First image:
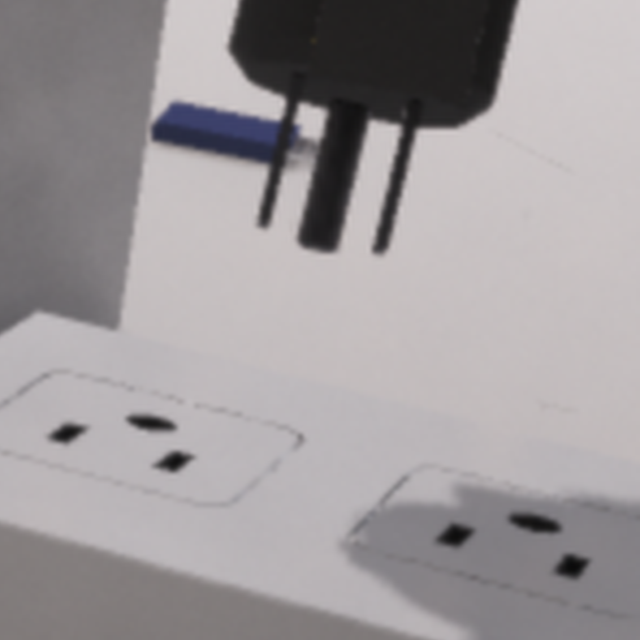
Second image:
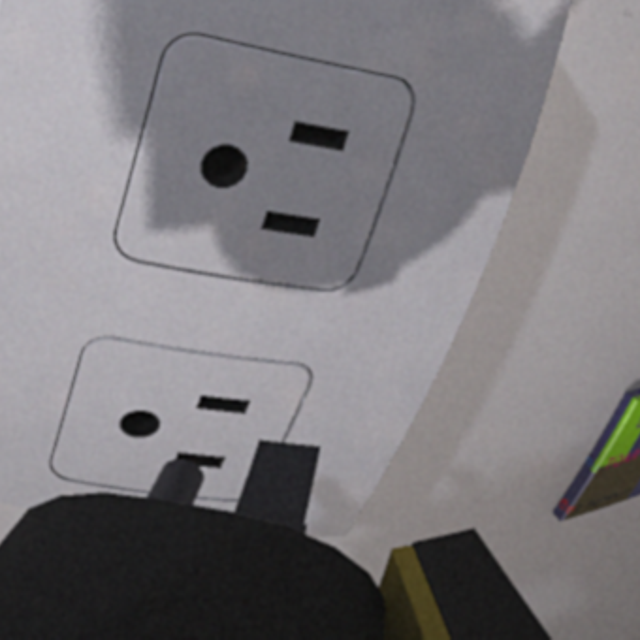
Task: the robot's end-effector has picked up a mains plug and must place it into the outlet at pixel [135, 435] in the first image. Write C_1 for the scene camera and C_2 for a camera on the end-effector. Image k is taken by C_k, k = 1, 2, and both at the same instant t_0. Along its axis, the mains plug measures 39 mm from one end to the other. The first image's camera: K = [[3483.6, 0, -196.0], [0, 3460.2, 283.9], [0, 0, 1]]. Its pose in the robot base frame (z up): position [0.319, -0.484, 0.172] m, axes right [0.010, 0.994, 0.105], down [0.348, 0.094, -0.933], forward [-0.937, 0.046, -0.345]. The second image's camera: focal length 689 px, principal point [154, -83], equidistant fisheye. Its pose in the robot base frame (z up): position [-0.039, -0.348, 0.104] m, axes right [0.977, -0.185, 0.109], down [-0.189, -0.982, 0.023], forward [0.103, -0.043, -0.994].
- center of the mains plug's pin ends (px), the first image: [318, 244]
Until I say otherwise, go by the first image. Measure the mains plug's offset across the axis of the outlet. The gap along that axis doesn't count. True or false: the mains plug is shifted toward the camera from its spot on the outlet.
True
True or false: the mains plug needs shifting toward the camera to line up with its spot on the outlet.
False
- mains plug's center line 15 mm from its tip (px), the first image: [350, 112]
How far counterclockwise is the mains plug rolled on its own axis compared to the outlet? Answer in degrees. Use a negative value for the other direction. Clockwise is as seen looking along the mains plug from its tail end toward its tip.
14
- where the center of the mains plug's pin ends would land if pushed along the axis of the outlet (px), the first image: [276, 473]
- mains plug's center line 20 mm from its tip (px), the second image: [183, 613]
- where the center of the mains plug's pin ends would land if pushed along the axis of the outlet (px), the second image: [210, 348]
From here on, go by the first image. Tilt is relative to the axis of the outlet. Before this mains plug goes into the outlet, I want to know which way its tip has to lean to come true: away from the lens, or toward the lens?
Away from the lens
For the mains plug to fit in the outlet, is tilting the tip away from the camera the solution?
Yes
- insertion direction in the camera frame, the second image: [-0.04, -0.01, 1.00]
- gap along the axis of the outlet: 26.8 mm
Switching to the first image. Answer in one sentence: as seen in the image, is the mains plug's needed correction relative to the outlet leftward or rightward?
Its needed correction is leftward.
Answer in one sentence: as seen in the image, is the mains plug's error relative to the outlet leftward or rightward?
Its error is rightward.
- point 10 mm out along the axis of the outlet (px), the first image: [149, 352]
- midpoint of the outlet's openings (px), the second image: [178, 429]
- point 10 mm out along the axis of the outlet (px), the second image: [183, 474]
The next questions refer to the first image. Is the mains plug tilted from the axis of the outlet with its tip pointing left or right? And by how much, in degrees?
left, 4°
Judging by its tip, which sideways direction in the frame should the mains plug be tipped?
Right
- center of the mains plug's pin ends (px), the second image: [237, 480]
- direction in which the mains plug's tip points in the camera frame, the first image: [-0.24, 0.97, -0.07]
